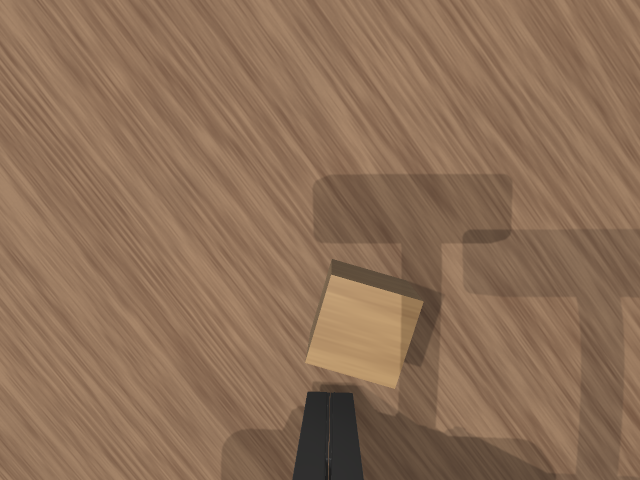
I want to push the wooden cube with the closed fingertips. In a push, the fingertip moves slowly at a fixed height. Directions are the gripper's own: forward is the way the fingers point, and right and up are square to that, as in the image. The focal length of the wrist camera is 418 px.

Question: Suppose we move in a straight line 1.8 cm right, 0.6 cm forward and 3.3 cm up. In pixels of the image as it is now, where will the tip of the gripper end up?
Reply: (378, 330)

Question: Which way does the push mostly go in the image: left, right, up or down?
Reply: up

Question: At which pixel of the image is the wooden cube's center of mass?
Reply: (360, 318)

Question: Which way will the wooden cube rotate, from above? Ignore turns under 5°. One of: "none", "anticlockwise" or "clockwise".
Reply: anticlockwise
